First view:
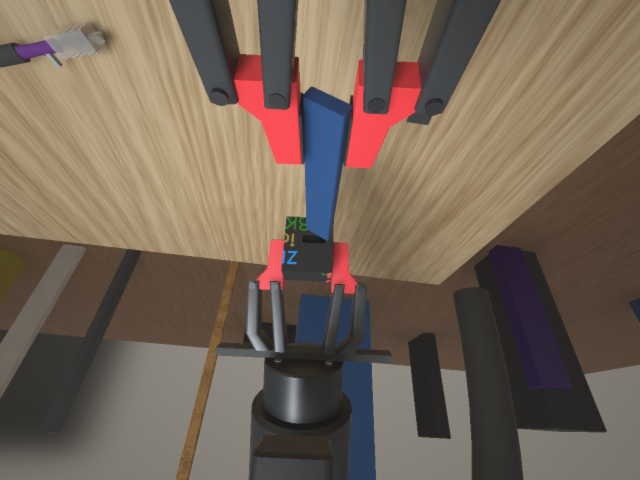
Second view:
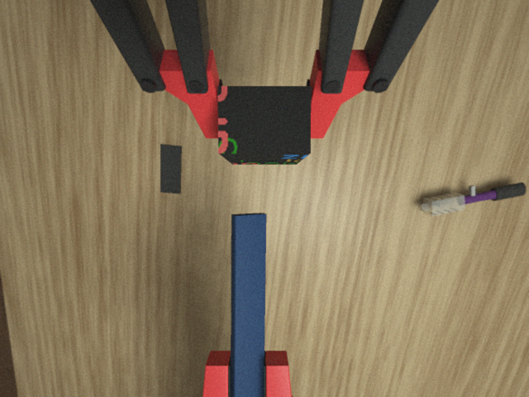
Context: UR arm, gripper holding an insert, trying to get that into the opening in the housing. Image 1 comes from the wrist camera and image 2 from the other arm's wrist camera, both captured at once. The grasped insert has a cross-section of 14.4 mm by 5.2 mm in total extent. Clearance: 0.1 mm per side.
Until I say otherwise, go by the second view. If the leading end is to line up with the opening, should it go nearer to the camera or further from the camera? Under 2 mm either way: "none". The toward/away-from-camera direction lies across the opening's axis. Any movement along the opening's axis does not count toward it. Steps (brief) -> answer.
The second view: leading end at [249, 214], opening at [256, 161]
The first view: leading end at [318, 231], opening at [314, 239]
Let g be the gap along the axis, d the offset away from the second view's camera, and s the offset to the right in the second view
s ≈ -3.2 mm
In the second view it looks 21.8 mm out along the axis: 0.99 g + 0.12 d = 21.8
In the first view it looks 4.5 mm out along the axis: 0.38 g + 0.92 d + 0.1 s = 4.5
Solving: g = 22.5 mm, d = -4.1 mm
Answer: further

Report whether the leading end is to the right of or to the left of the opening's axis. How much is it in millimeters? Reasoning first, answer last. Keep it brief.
Leading end at [249, 214], opening at [256, 161]
Gap along the axis ≈ 22.5 mm
Pushed straight in, it lands at [249, 159]
Its miss has a component of 7.5 px to the left
Scale that way ≈ 2.38 px/mm
Offset = 7.5 / 2.38 = 3.2 mm
Answer: 3.2 mm left

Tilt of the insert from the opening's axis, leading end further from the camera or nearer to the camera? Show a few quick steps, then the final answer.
Leading end at [249, 214]
50 mm back along its center line: [248, 330]
If it were straight, that would be at [249, 332]
The difference has a component of 2.0 px further from the camera
At about 1.37 px/mm, that's 2.0 / 1.37 = 1.5 mm
Its tail end leans asin(1.5 / 50) = 2° that way, so its leading end points nearer to the camera
Answer: nearer

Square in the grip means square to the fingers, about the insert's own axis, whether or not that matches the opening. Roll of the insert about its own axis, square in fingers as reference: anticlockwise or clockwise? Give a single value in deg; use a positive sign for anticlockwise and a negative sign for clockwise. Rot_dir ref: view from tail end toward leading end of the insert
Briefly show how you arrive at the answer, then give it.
Across its leading end, its midline runs from [233, 215] to [264, 213]
Square in the fingers, that would run from [231, 214] to [266, 214]
So it's rolled about 30° clockwise
Answer: -30

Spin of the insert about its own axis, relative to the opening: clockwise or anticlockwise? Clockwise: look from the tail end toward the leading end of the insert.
clockwise

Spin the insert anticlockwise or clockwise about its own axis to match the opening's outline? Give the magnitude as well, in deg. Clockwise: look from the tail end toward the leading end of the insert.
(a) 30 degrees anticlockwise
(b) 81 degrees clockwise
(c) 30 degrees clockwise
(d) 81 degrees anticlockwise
a
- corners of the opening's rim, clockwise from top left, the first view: [302, 234], [325, 235], [325, 243], [302, 242]
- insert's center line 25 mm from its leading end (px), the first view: [320, 209]
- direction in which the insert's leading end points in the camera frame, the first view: [-0.03, 0.40, 0.92]
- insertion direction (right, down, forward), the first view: [-0.02, 0.37, 0.93]
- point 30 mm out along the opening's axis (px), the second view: [256, 230]
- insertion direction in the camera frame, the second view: [0.00, -1.00, -0.03]
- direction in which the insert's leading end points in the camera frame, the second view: [0.01, -1.00, -0.06]
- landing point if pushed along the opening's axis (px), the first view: [318, 245]

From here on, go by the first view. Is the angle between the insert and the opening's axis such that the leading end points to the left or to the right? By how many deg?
1 degree left

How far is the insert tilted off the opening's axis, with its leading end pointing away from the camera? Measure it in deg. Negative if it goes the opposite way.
-2

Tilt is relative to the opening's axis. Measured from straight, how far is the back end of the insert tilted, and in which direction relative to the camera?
2°, away from the camera
